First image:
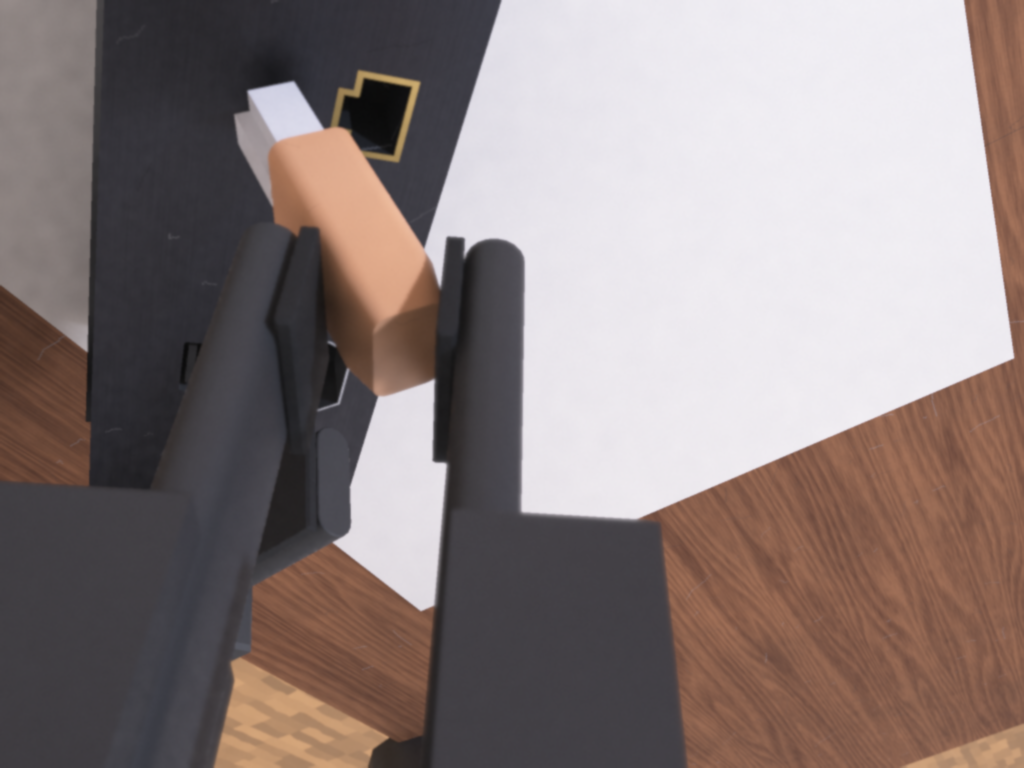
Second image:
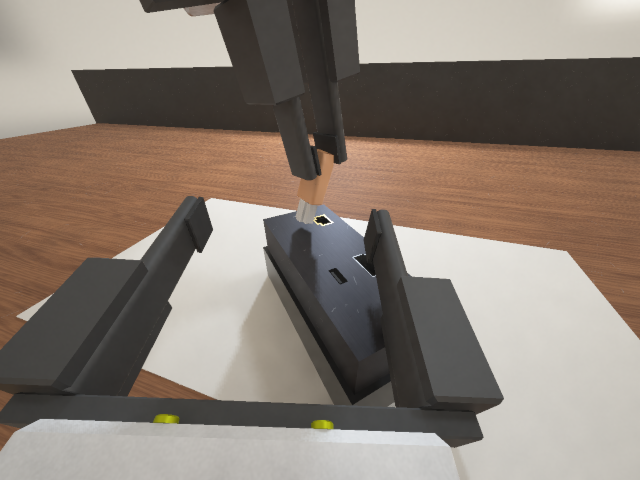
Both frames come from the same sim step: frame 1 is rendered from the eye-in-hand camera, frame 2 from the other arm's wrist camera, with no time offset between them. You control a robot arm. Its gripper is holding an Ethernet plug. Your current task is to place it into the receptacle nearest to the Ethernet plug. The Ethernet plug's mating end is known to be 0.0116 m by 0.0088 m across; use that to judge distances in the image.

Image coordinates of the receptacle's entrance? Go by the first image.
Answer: [379, 118]
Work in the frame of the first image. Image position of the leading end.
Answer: [273, 120]
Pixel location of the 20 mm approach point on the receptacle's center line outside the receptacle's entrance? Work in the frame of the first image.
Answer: [392, 197]
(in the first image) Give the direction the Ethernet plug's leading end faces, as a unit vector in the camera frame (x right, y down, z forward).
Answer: [-0.46, -0.71, 0.53]
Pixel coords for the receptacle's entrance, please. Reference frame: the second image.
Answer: [323, 220]
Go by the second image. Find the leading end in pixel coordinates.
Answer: [304, 220]
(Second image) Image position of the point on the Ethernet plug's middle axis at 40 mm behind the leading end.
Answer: [319, 163]
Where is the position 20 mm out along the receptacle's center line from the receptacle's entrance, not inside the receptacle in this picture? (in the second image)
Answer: [323, 194]
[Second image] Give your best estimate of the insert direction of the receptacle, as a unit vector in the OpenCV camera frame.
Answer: [0.01, 0.83, 0.56]
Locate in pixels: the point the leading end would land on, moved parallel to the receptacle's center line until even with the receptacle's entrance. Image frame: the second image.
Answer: [304, 225]
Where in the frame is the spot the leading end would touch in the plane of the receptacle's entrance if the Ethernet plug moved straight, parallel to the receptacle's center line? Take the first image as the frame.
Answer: [273, 103]
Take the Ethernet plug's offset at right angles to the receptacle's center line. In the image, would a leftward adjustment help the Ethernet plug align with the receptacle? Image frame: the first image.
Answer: No
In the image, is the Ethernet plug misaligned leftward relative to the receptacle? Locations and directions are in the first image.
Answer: Yes
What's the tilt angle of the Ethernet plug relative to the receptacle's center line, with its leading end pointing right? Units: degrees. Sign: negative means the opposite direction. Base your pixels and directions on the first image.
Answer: -18
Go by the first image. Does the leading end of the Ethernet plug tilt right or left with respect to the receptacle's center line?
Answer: Left
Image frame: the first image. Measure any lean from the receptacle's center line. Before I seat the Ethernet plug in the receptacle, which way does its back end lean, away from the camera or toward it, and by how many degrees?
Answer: Away from the camera, by 5 degrees.
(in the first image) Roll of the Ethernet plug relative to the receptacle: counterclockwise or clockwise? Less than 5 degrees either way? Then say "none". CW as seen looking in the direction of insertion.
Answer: Counterclockwise
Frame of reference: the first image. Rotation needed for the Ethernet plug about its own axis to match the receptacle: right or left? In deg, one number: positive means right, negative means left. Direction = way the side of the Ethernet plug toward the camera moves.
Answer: +13
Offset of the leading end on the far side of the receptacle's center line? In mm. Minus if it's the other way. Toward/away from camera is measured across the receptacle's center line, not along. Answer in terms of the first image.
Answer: -3
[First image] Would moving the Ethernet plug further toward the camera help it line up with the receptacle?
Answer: No
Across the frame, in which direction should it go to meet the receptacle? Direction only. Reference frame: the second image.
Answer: right
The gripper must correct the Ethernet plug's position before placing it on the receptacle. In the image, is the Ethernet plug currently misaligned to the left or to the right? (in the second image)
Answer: To the left
